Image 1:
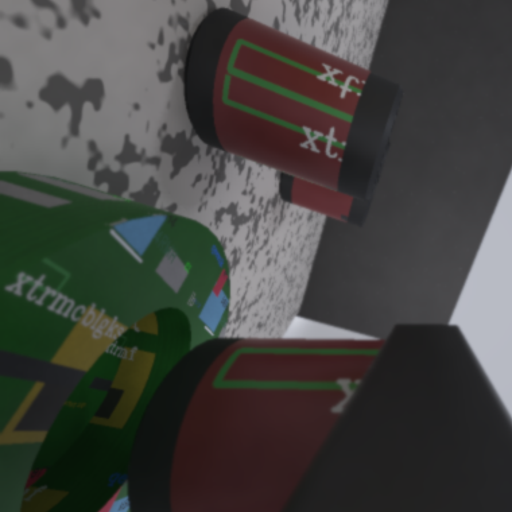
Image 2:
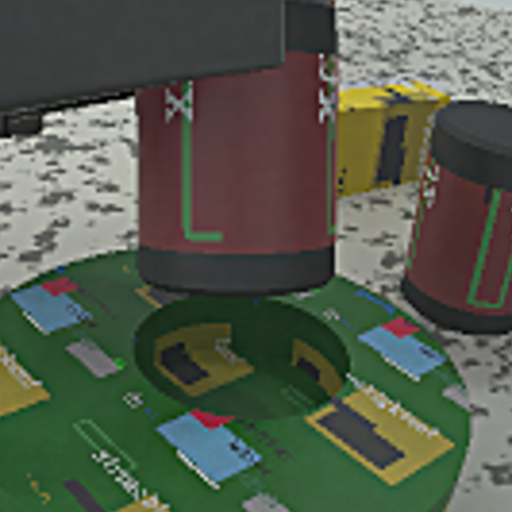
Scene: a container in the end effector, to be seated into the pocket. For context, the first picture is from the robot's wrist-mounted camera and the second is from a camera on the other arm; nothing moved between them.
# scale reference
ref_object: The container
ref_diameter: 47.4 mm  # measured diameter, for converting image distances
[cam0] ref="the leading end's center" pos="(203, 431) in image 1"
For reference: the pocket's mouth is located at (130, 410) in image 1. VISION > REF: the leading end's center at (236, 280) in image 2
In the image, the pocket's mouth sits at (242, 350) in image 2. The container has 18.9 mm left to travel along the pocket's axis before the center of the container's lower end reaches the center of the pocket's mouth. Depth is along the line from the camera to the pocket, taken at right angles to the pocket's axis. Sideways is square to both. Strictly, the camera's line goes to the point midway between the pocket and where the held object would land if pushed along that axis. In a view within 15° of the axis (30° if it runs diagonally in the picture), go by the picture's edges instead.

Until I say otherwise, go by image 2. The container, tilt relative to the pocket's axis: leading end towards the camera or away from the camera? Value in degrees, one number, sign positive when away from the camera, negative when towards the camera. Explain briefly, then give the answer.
If it were straight, the container would be seen about 60° from end-on
It's seen about 80° from end-on
Its rear end leans 80 - 60 = 20° away from the camera, so its leading end points towards the camera
Answer: -20

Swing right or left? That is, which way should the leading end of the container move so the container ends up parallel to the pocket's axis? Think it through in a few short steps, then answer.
Leading end at (236, 280)
30 mm back along its center line: (236, 155)
If it were straight, that would be at (249, 166)
The difference has a component of 14.3 px left
At about 4.34 px/mm, that's 14.3 / 4.34 = 3.3 mm
Its rear end leans asin(3.3 / 30) = 6° that way, so its leading end points right
Answer: left

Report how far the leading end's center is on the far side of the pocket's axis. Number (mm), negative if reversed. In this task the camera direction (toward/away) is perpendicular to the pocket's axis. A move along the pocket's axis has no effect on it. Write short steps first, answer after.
Image 2: leading end at (236, 280), pocket at (242, 350)
Image 1: leading end at (203, 431), pocket at (130, 410)
Let g be the gap along the axis, d the offset away from image 2's camera, and s the offset to the right in image 2
s ≈ -3.4 mm
In image 2 it looks 16.5 mm out along the axis: 0.82 g + 0.57 d + 0.01 s = 16.5
In image 1 it looks 16.3 mm out along the axis: 0.93 g - 0.26 d + 0.24 s = 16.3
Solving: g = 18.9 mm, d = 1.8 mm
Answer: +1.8
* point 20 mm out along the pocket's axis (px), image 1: (213, 426)
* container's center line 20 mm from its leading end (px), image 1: (280, 432)
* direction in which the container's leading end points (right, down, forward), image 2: [0.00, 0.98, 0.20]
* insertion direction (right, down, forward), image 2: [-0.08, 0.84, 0.53]
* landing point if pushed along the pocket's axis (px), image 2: (228, 344)
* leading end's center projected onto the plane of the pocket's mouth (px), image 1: (120, 415)

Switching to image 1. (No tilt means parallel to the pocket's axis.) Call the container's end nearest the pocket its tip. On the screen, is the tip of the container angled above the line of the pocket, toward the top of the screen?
No

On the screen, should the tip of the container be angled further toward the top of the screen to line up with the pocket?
Yes
